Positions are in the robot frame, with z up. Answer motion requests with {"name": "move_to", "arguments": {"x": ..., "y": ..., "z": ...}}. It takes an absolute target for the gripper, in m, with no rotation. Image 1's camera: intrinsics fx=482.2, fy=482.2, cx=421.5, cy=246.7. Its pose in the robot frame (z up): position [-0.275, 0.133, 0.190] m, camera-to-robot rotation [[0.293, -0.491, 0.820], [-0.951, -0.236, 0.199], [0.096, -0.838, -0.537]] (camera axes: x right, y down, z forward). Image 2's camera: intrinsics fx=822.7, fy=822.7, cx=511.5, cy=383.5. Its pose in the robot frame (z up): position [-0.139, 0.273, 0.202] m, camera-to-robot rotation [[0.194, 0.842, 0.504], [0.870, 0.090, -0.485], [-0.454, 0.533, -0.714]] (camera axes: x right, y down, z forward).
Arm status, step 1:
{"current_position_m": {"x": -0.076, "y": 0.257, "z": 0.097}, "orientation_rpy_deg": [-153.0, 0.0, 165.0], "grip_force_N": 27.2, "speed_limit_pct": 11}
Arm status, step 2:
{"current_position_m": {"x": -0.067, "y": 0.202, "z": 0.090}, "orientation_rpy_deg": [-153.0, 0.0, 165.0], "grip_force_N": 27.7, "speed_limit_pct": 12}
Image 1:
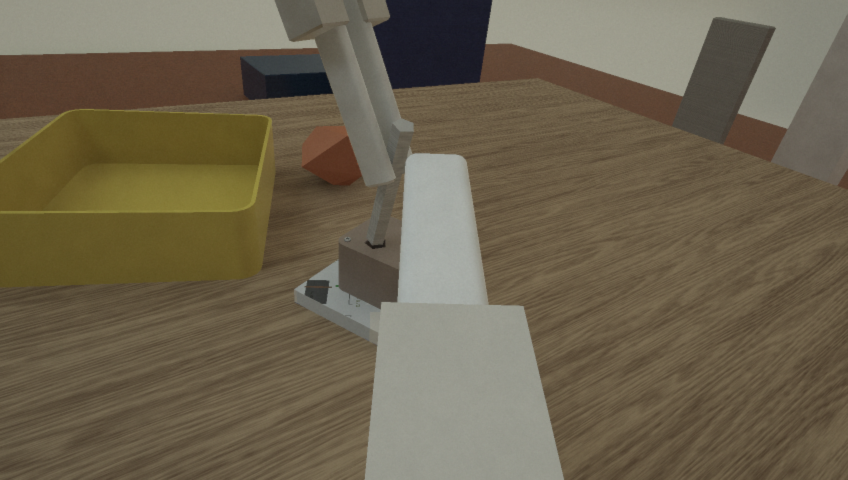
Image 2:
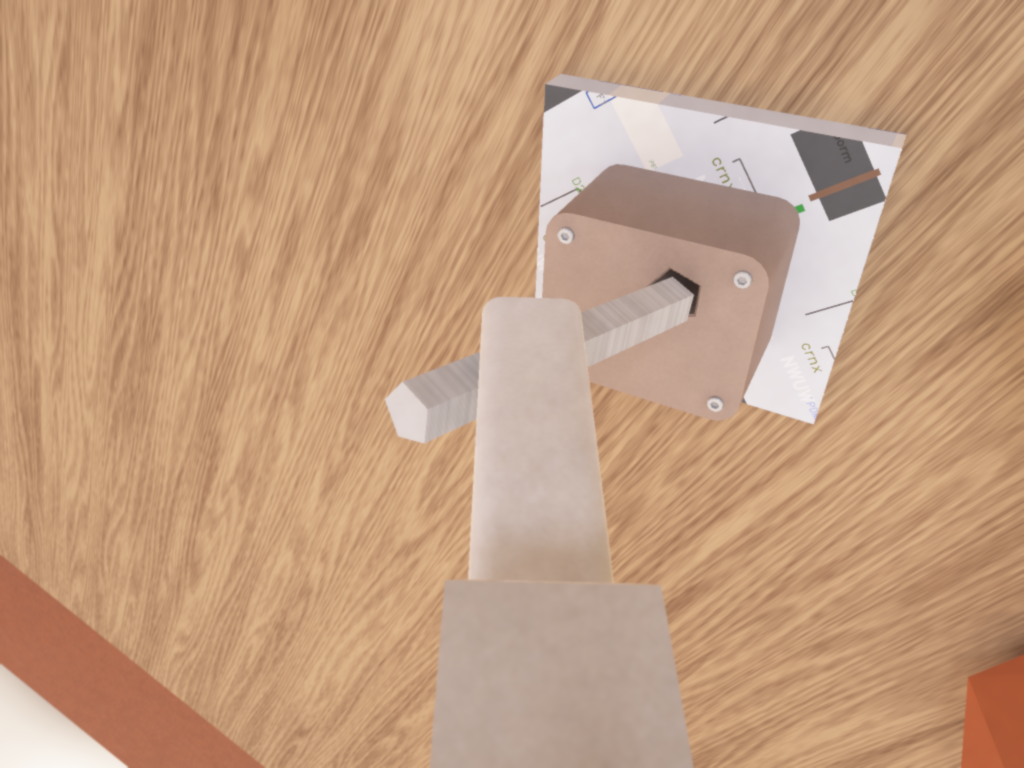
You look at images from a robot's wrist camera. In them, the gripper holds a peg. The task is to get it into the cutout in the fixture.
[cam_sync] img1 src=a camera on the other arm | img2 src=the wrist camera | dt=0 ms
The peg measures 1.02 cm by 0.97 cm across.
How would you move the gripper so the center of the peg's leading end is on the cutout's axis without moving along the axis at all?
{"name": "move_to", "arguments": {"x": -0.067, "y": 0.201, "z": 0.090}}
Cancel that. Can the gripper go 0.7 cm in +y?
{"name": "move_to", "arguments": {"x": -0.067, "y": 0.209, "z": 0.090}}
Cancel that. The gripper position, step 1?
{"x": -0.076, "y": 0.257, "z": 0.097}
